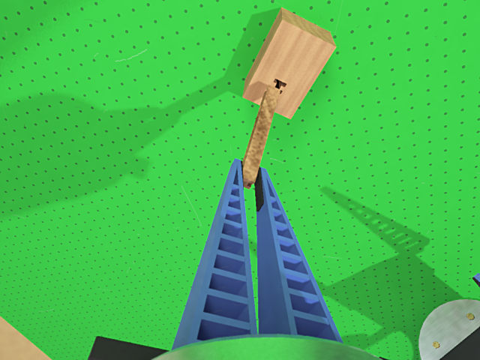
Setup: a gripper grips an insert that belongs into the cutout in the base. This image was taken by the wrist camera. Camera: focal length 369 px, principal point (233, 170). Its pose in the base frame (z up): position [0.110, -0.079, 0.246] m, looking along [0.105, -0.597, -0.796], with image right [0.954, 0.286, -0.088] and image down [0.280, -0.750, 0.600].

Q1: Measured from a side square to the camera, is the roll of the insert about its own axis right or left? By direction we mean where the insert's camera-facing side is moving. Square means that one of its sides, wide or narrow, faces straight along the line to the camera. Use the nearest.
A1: Right
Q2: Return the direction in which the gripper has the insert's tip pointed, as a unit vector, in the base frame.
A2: [0.09, 0.30, -0.95]
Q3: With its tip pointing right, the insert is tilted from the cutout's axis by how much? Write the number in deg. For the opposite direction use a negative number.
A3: 11
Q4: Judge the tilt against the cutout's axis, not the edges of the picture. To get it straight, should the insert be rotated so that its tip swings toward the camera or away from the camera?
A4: Away from the camera
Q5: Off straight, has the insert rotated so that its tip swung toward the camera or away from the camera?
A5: Toward the camera
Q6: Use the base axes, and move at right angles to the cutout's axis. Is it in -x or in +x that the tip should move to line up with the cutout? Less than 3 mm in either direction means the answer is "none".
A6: +x
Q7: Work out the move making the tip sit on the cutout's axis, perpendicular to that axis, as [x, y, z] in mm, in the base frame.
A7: [3.7, 0.3, 0.0]
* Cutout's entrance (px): (277, 86)
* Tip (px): (272, 91)
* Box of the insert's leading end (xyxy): [264, 84, 279, 98]
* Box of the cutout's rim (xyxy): [269, 78, 286, 94]
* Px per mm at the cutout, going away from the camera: 1.5
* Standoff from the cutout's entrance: 9 mm
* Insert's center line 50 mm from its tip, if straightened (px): (271, 134)
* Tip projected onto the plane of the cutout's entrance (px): (272, 85)
